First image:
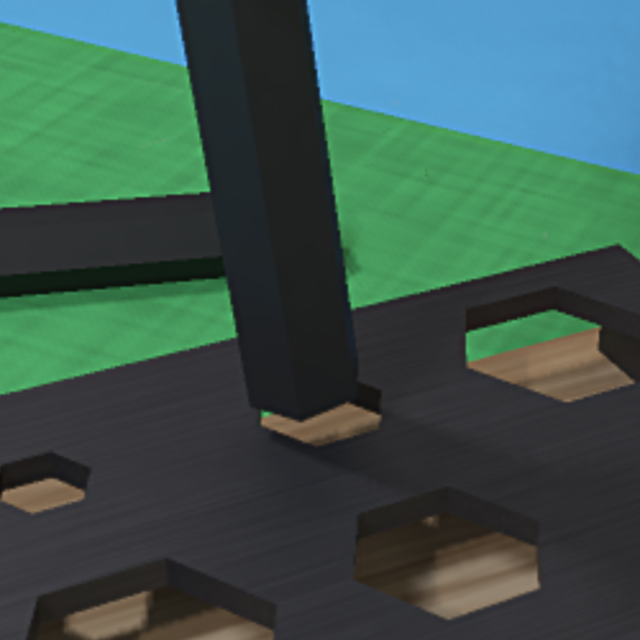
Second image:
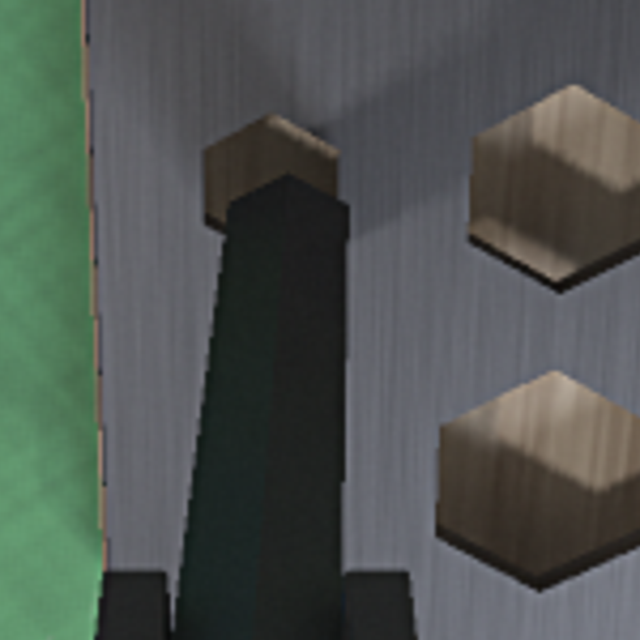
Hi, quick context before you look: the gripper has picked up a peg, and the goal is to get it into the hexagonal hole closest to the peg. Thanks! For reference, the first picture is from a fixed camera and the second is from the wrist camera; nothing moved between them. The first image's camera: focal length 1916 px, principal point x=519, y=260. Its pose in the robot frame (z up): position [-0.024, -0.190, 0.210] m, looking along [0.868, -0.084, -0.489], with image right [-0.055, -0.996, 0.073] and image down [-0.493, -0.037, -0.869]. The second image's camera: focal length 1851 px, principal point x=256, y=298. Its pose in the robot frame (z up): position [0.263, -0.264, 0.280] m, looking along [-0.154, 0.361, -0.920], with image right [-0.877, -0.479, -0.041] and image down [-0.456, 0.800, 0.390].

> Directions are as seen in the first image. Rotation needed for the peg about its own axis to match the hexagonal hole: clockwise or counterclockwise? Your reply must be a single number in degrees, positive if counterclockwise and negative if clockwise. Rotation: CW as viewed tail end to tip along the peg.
0
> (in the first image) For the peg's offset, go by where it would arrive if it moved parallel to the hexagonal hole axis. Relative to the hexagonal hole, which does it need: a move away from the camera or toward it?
away
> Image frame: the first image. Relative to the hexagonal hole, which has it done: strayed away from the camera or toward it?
toward
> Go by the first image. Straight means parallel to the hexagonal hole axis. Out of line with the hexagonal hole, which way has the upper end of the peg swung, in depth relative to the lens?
Toward the lens
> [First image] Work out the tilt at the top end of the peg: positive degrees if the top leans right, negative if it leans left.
-8°
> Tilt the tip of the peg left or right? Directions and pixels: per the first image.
Left
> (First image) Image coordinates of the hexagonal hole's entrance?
x=320, y=406
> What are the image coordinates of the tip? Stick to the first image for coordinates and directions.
x=304, y=384
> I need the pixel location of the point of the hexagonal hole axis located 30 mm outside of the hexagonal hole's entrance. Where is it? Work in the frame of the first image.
x=324, y=240
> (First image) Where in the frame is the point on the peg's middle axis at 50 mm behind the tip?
x=258, y=100
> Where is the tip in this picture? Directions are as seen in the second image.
x=288, y=234
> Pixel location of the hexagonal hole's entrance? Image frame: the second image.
x=271, y=188
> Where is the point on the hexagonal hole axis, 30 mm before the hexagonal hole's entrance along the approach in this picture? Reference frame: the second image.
x=262, y=270
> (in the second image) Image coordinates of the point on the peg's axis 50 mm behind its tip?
x=272, y=457
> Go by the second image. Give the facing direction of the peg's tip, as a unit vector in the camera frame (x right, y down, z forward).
[0.05, -0.53, 0.85]
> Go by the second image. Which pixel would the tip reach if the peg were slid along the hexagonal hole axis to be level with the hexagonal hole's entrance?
x=289, y=216
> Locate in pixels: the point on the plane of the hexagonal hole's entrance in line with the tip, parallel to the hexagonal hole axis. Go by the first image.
x=304, y=421
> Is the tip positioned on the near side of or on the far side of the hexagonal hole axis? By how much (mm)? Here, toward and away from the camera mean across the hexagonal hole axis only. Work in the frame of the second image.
far side, 3.9 mm
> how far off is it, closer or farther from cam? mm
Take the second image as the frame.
farther, 3.9 mm
